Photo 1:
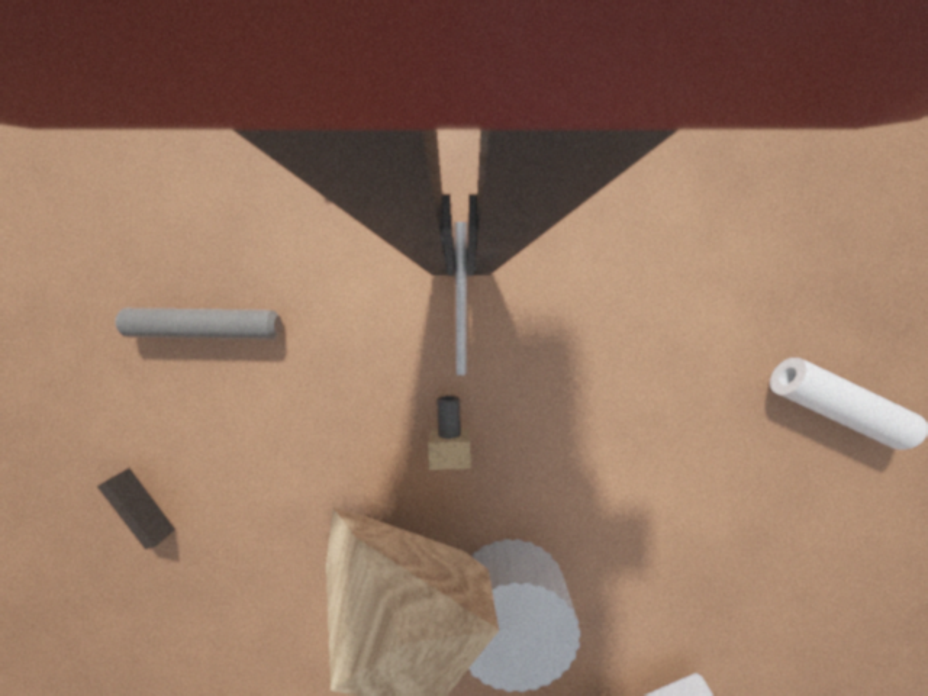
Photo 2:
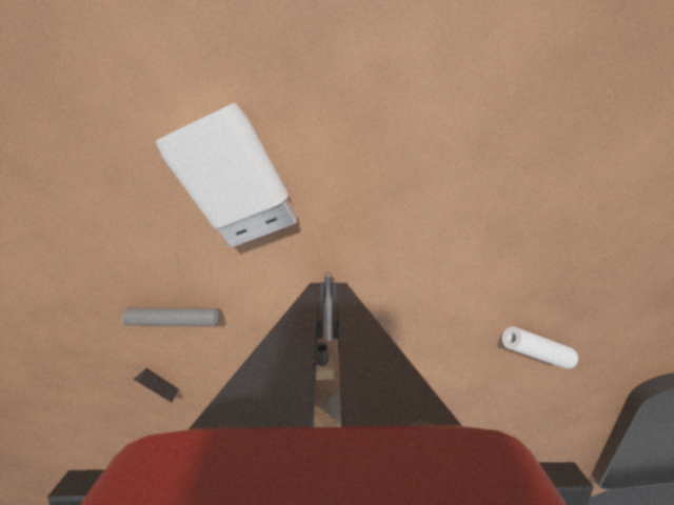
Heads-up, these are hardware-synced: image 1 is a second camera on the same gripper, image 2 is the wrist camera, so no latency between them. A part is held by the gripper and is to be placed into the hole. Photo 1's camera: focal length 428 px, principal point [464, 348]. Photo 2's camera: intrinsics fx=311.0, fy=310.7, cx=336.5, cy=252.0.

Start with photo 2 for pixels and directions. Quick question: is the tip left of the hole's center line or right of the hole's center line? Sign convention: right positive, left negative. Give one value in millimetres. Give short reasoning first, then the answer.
Tip at [328, 338], hole at [321, 347]
Gap along the axis ≈ 8.3 mm
Pushed straight in, it lands at [328, 347]
Its miss has a component of 7.5 px right
Scale that way ≈ 1.67 px/mm
Offset = 7.5 / 1.67 = 4.5 mm
=> 4.5
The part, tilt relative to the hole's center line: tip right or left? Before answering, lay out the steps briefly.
Tip at [328, 338]
30 mm back along its center line: [328, 301]
If it were straight, that would be at [326, 300]
The difference has a component of 1.7 px right
At about 1.89 px/mm, that's 1.7 / 1.89 = 0.9 mm
Its rear end leans asin(0.9 / 30) = 2° that way, so its tip points left
=> Left
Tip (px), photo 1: [460, 373]
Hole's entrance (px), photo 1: [448, 398]
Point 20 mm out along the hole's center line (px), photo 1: [446, 339]
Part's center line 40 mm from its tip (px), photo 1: [460, 250]
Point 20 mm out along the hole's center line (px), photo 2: [319, 324]
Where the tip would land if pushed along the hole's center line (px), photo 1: [461, 397]
